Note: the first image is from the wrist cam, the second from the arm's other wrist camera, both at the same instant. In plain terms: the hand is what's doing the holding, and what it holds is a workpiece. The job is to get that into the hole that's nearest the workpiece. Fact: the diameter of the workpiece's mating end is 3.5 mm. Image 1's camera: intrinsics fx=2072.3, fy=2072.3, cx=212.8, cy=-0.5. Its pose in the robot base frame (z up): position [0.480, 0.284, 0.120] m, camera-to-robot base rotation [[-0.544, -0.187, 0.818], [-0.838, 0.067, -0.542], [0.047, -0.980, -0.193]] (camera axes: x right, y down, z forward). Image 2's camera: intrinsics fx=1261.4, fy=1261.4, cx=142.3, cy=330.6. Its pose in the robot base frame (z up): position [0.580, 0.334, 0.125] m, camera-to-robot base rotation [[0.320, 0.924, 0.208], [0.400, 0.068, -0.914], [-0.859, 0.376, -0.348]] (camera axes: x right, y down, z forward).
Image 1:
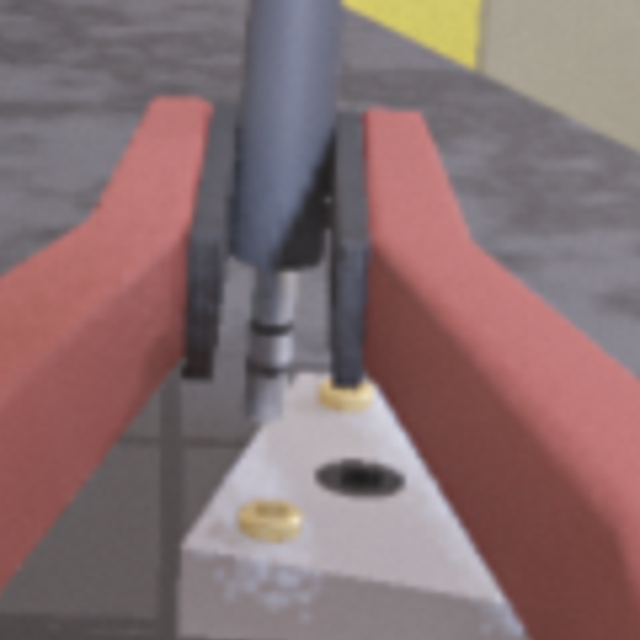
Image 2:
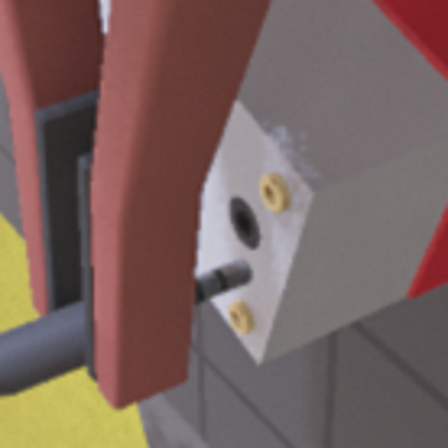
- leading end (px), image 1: [263, 417]
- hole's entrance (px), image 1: [360, 479]
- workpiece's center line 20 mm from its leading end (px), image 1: [282, 183]
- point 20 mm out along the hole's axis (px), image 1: [375, 246]
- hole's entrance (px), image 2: [244, 223]
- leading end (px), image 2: [248, 269]
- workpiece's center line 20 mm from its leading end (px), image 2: [111, 323]
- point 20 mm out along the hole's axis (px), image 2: [114, 276]
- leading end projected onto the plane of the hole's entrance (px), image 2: [280, 255]
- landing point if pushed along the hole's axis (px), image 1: [260, 473]
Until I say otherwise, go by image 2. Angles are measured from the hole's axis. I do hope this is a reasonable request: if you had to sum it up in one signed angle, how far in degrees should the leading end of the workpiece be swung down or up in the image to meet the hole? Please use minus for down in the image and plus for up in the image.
+2°
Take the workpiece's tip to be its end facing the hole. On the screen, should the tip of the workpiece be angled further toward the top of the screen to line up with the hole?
Yes
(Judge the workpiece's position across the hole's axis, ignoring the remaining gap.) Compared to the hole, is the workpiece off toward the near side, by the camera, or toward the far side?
Toward the near side, 5.8 mm.
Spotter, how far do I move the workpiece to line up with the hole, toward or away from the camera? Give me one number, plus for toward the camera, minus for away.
-5.8 mm
